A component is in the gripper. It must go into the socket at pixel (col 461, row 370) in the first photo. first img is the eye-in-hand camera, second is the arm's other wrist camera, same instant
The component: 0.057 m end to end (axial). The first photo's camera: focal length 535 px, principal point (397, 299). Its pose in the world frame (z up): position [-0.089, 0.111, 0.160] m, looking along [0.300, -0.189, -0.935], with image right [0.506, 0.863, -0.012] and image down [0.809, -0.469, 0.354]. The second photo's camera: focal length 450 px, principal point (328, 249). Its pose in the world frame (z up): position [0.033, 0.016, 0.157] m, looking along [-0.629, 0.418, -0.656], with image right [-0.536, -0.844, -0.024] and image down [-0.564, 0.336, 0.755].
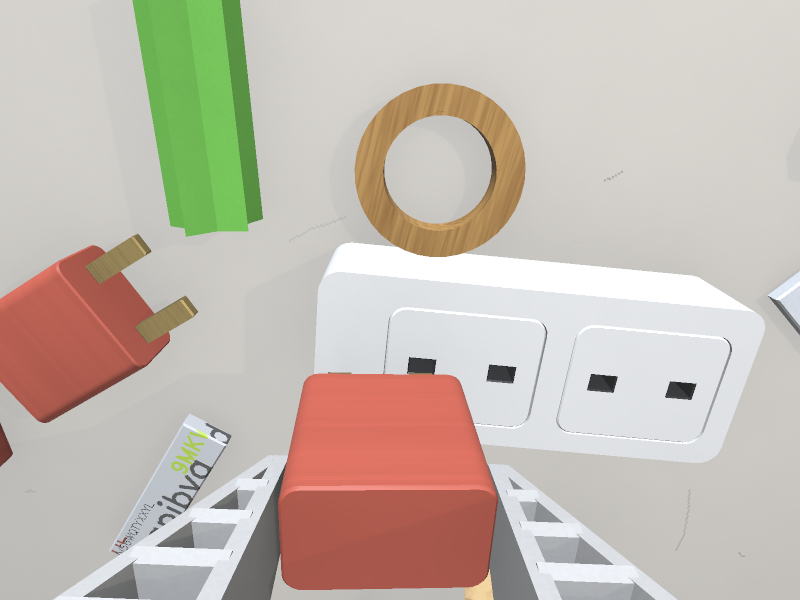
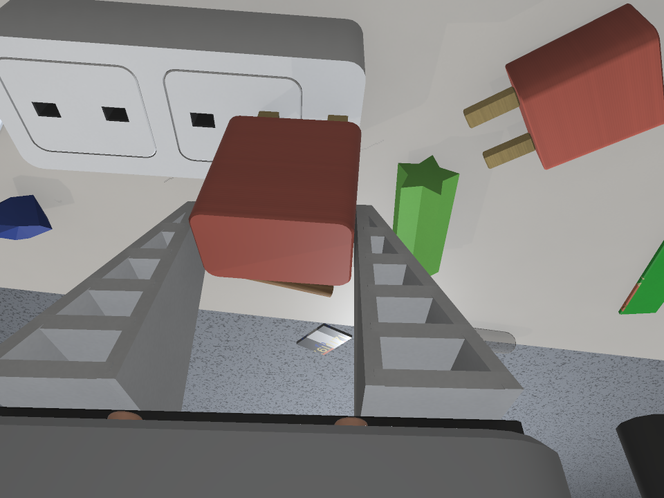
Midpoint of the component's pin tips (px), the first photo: (380, 378)
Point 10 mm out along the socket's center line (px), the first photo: (465, 389)
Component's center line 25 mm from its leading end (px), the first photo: (382, 432)
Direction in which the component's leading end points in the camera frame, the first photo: [-0.05, -0.36, 0.93]
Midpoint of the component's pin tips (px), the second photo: (303, 117)
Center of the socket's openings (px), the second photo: (236, 122)
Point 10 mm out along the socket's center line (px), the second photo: (231, 140)
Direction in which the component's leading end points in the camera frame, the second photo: [0.09, -0.75, 0.66]
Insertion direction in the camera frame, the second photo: [0.02, -0.75, 0.66]
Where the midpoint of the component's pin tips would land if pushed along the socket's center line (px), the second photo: (304, 116)
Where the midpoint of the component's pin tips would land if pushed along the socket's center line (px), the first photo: (380, 376)
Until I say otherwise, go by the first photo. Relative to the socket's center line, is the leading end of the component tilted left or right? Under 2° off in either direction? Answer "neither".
Left
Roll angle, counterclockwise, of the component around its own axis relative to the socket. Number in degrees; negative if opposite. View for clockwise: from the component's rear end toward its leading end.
3
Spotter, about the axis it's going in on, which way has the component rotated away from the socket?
Counterclockwise
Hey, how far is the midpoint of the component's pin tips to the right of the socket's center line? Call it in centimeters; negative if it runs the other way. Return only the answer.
-2.24
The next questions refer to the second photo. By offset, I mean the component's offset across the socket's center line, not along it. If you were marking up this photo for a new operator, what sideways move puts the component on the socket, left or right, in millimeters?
Left, 20.7 mm
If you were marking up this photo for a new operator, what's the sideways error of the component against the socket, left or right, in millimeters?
Right, 20.7 mm
